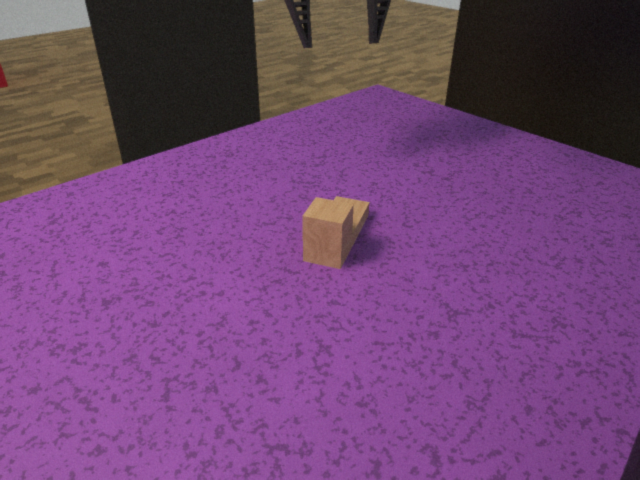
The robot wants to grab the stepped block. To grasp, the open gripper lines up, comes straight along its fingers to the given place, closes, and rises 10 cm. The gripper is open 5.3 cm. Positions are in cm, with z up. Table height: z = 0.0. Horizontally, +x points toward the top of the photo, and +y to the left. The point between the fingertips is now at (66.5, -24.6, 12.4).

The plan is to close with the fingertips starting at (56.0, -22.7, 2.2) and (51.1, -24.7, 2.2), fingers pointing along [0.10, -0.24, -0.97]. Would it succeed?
Yes
